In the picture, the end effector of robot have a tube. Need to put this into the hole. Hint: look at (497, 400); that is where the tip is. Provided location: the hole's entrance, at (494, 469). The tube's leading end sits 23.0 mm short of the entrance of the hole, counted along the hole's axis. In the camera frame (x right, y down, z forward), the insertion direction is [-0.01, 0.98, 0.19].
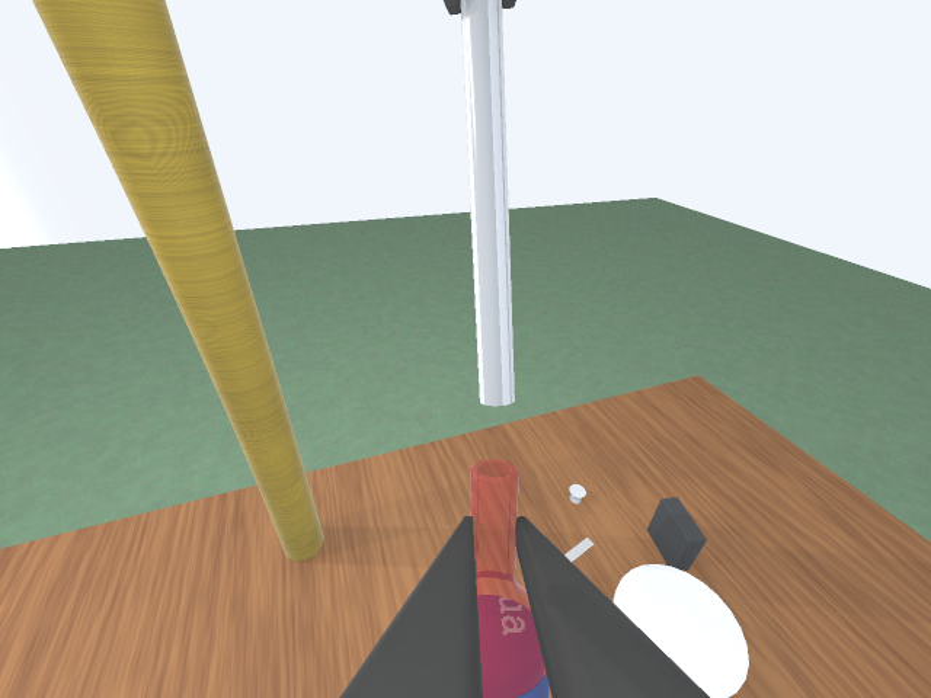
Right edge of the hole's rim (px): (512, 469)
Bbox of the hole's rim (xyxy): [477, 461, 512, 477]
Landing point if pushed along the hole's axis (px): (494, 501)

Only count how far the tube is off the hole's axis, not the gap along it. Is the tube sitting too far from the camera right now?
No

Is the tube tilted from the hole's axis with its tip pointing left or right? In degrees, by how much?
Right, 4 deg

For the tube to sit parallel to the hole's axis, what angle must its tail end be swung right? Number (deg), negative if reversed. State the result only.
4
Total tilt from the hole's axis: 4 deg
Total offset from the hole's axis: 15.3 mm
